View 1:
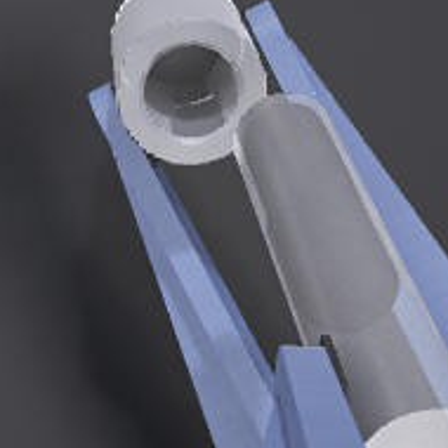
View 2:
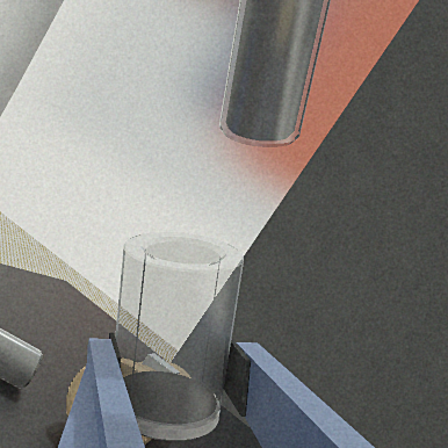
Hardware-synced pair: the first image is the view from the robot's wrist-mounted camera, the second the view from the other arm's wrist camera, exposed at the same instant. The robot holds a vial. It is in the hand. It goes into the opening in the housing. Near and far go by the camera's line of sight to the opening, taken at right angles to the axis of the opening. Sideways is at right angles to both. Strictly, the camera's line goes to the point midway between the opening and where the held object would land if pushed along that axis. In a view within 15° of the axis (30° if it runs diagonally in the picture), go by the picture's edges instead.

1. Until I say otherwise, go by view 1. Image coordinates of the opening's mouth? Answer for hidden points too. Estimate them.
(191, 93)
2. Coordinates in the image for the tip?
(281, 135)
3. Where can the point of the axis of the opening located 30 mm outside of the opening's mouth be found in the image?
(205, 148)
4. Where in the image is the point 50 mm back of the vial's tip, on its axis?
(363, 324)
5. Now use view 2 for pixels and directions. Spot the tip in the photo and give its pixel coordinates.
(258, 134)
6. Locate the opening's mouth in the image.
(183, 249)
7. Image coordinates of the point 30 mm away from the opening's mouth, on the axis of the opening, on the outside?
(201, 103)
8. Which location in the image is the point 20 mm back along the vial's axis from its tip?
(279, 25)
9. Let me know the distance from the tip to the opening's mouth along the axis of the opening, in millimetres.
25 mm
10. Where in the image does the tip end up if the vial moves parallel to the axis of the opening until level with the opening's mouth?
(238, 260)
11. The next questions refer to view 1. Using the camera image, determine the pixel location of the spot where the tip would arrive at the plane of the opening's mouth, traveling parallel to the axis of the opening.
(262, 90)
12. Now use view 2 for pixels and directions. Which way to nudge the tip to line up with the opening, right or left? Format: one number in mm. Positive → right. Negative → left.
-11
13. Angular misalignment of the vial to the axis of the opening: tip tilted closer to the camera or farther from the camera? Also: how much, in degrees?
farther, 11°
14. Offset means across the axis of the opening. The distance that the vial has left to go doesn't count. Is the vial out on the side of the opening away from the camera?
No
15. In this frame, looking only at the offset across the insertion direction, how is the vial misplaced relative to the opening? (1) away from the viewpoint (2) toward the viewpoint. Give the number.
2
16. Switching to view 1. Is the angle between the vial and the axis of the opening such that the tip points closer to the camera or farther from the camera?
closer
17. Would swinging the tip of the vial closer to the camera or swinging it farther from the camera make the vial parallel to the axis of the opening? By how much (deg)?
farther, 11°
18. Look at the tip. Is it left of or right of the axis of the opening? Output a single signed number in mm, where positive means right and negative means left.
11
